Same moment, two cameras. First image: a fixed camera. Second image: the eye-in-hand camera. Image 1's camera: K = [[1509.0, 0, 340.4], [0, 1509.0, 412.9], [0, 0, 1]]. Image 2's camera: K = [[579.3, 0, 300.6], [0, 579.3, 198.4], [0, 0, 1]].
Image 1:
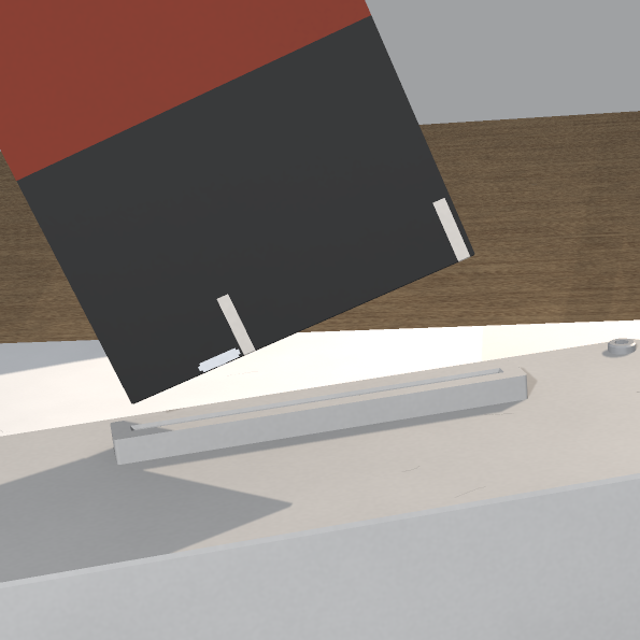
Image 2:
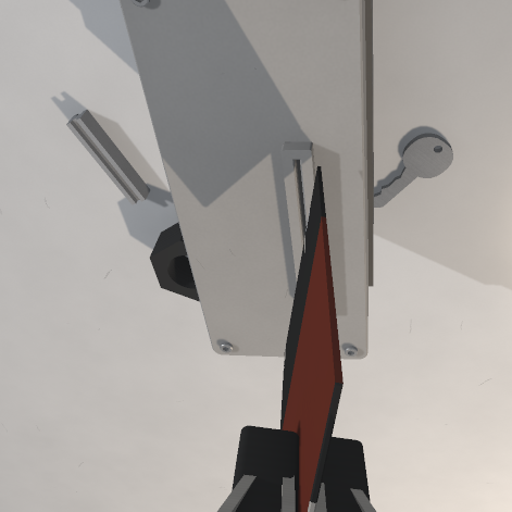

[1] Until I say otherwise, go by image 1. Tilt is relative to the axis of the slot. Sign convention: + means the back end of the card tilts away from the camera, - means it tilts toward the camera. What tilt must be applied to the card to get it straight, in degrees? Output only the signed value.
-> -4
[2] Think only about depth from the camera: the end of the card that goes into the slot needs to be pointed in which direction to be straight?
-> Away from the camera
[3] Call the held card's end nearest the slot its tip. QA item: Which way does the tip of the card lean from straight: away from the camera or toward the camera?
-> The tip leans 4° toward the camera.
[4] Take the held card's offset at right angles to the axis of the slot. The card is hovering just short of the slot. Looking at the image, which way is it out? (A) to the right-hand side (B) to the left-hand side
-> B
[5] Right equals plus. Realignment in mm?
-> 1.8 mm
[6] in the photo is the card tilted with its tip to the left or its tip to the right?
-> right
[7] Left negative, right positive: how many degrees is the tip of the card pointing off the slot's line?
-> 19°
